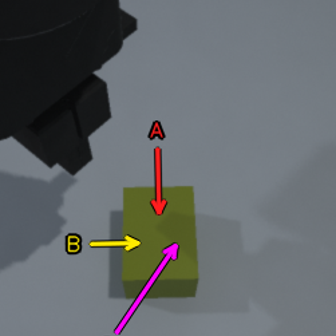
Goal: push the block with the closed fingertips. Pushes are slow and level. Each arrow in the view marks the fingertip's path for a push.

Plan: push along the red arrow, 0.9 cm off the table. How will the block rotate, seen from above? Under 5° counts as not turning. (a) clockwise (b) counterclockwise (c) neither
c
